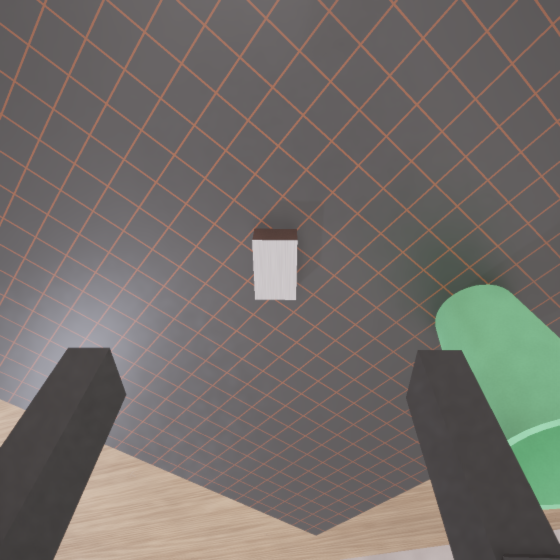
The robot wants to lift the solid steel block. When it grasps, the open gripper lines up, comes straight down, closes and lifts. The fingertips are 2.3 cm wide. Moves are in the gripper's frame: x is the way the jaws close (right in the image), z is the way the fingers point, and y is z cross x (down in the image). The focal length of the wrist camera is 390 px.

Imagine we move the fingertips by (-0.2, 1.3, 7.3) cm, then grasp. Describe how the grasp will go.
It's held firmly, and lifts cleanly.

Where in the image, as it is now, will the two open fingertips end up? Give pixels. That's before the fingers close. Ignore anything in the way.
(173, 283) and (366, 283)

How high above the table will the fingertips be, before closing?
0.3 cm

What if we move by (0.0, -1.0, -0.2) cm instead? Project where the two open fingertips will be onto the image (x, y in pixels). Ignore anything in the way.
(109, 353) and (417, 355)

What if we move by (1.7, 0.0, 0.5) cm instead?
(172, 360) and (458, 362)

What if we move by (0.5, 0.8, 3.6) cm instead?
(166, 320) and (398, 321)

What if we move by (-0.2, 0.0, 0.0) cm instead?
(113, 370) and (404, 373)
